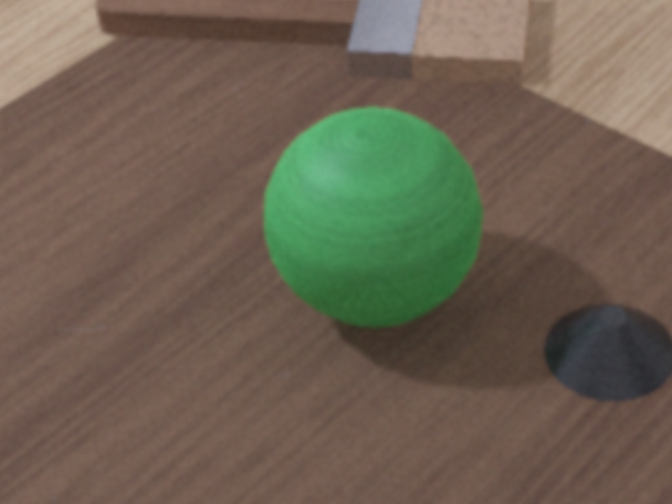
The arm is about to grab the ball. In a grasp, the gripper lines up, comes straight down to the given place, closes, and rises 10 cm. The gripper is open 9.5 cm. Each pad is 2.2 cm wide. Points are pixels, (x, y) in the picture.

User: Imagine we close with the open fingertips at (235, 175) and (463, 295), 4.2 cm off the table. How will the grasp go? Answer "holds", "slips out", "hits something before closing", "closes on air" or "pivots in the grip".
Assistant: holds
